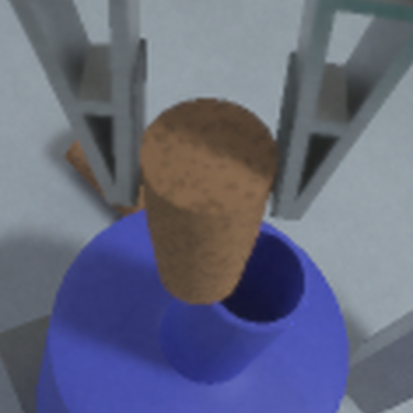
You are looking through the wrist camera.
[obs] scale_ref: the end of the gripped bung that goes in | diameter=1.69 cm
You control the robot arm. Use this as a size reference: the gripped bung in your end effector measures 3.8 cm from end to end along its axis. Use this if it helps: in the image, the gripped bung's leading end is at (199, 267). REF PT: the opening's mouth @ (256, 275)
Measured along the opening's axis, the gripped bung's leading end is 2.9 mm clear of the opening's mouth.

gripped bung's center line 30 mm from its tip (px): (206, 182)

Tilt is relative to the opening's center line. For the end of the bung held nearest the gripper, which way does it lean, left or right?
left

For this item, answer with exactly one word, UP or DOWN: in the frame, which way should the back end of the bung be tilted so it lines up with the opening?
DOWN

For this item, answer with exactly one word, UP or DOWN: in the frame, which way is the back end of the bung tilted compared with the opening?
UP
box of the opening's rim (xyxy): [207, 230, 304, 323]
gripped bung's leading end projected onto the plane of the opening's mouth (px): (195, 273)
